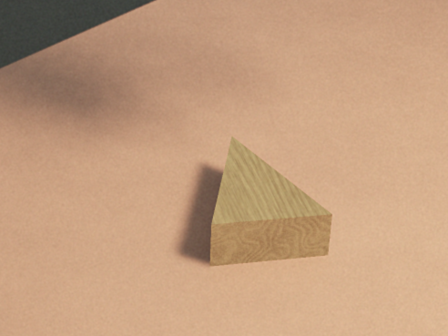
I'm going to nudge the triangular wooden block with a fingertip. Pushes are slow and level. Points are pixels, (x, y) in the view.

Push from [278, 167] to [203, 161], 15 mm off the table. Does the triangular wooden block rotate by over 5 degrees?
Yes.
